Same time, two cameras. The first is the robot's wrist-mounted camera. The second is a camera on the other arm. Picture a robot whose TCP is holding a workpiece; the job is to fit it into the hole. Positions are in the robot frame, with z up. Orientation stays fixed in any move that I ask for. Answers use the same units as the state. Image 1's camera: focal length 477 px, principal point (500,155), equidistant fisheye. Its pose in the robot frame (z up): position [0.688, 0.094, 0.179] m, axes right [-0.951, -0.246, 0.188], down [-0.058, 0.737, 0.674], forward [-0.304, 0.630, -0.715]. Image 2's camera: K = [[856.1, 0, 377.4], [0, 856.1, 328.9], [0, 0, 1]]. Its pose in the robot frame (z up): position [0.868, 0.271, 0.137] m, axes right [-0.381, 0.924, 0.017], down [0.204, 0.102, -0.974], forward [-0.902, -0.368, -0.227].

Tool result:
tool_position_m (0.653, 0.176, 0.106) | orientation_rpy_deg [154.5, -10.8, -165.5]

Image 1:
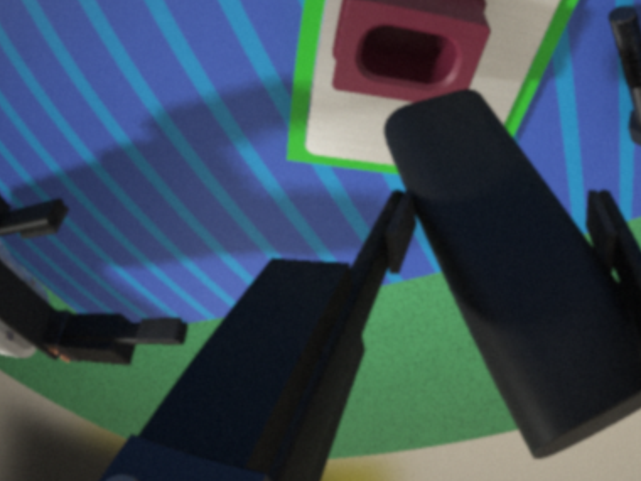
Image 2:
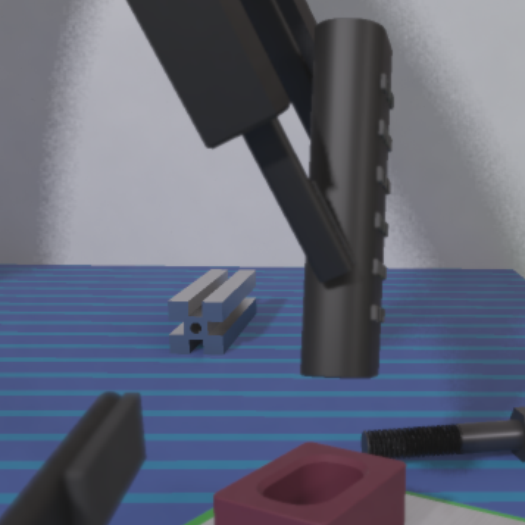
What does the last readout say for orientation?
[154.5, -10.8, -165.5]

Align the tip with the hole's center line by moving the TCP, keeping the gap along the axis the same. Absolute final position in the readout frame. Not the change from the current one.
(0.660, 0.172, 0.106)

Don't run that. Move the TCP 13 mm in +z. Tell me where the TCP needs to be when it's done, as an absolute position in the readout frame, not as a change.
(0.653, 0.176, 0.119)
